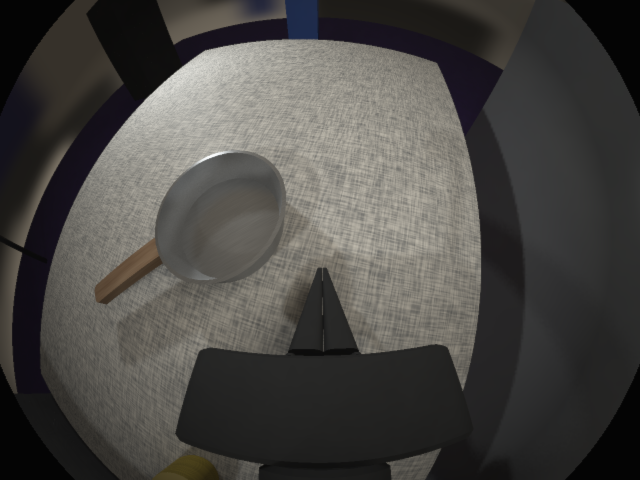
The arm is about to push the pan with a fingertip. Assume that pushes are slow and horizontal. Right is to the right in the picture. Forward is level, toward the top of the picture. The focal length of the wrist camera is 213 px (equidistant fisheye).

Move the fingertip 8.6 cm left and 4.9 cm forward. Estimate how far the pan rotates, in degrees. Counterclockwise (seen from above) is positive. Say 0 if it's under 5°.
8

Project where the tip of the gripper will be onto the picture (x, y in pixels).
(231, 221)

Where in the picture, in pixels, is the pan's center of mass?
(213, 224)

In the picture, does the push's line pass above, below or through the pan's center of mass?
Above it

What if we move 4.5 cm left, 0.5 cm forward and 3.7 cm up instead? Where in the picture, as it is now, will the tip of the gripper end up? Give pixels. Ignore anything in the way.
(255, 255)
